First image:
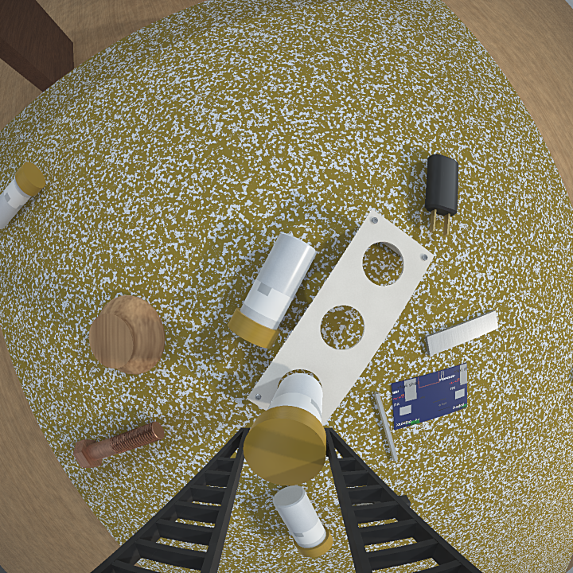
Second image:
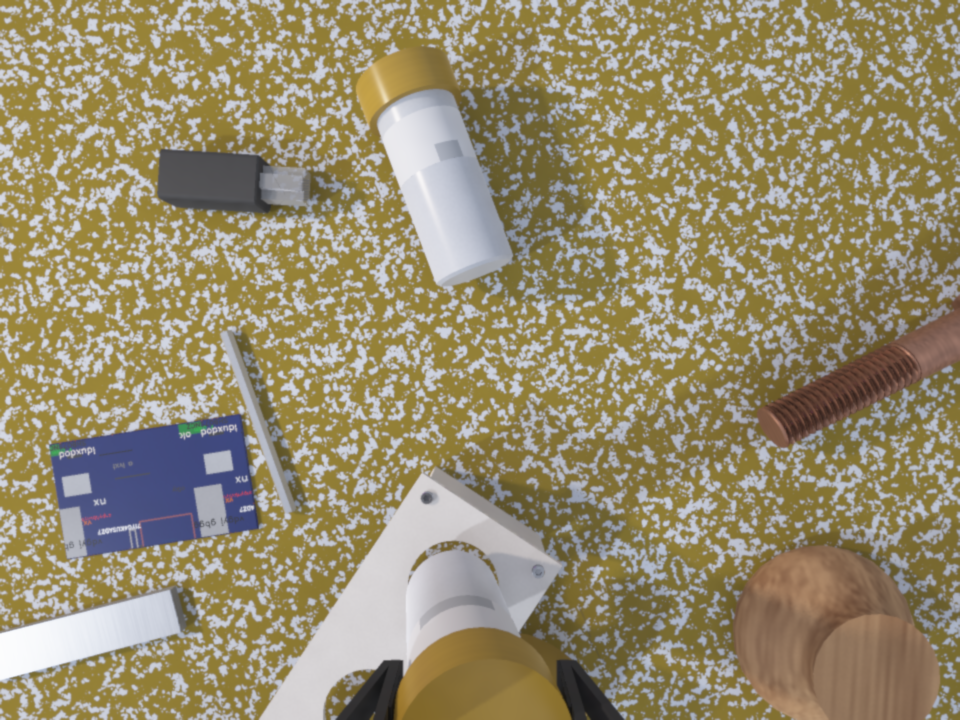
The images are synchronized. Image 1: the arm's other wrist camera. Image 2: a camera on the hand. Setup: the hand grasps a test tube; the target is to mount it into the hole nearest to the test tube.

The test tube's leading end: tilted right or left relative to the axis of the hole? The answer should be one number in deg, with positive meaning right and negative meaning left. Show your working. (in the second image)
Leading end at (452, 595)
50 mm back along its center line: (472, 687)
If it were straight, that would be at (440, 690)
The difference has a component of 30.8 px right
At about 4.65 px/mm, that's 30.8 / 4.65 = 6.6 mm
Its tail end leans asin(6.6 / 50) = 8° that way, so its leading end points left
Answer: -8
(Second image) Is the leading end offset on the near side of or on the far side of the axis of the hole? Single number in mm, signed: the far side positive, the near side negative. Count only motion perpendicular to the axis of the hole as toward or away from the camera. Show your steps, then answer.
The second image: leading end at (452, 595), hole at (453, 586)
The first image: leading end at (300, 393), hole at (299, 390)
Let g be the gap along the axis, d the offset away from the second image's camera, and s the offset to the right in the second image
s ≈ 0.0 mm
In the second image it looks 2.6 mm out along the axis: 0.37 g + 0.93 d = 2.6
In the first image it looks 2.1 mm out along the axis: 0.35 g - 0.91 d - 0.23 s = 2.1
Solving: g = 6.5 mm, d = 0.2 mm
Answer: 0.2
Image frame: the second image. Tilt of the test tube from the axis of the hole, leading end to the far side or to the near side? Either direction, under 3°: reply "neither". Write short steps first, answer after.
Leading end at (452, 595)
50 mm back along its center line: (472, 687)
If it were straight, that would be at (440, 690)
The difference has a component of 4.8 px to the near side
At about 4.65 px/mm, that's 4.8 / 4.65 = 1.0 mm
Its tail end leans asin(1.0 / 50) = 1° that way, so its leading end points to the far side
Answer: neither
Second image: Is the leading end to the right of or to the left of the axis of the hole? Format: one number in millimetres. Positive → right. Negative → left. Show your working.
Leading end at (452, 595), hole at (453, 586)
Gap along the axis ≈ 6.6 mm
Pushed straight in, it lands at (453, 586)
Its miss has a component of 0.0 px right
Scale that way ≈ 3.2 px/mm
Offset = 0.0 / 3.2 = 0.0 mm
Answer: 0.0
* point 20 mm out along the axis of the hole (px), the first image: (301, 401)
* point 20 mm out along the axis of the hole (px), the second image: (449, 614)
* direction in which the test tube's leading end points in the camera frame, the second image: [-0.13, 0.00, 0.99]
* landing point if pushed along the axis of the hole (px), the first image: (299, 390)
